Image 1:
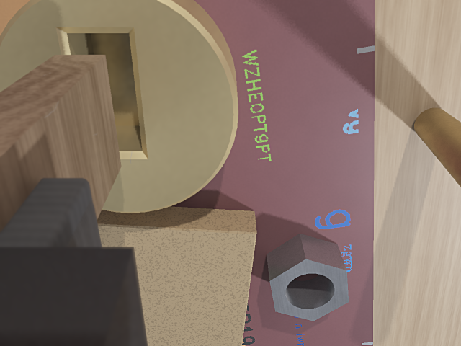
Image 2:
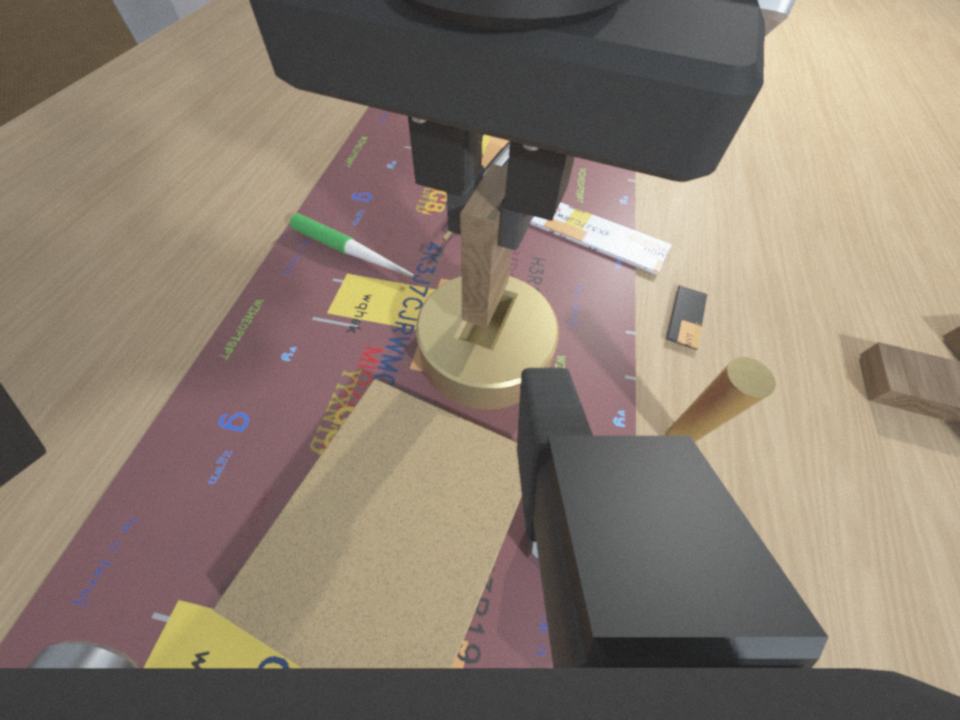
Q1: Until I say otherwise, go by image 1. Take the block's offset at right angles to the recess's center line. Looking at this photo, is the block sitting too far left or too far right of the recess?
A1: It's sitting too far left.
